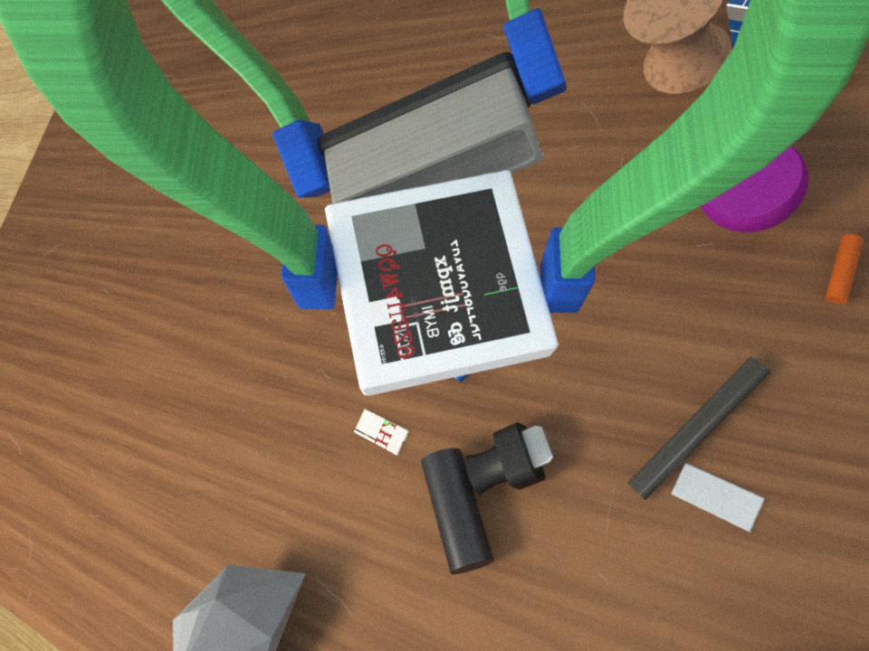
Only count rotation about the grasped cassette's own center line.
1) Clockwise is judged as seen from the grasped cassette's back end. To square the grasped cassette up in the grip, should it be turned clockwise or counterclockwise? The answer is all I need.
Counterclockwise
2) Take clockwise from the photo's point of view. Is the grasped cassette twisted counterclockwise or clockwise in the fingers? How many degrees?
Clockwise, 2°
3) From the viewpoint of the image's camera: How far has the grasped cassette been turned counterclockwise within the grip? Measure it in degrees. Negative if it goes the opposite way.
-2
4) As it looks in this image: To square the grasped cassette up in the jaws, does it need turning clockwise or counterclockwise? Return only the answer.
Counterclockwise
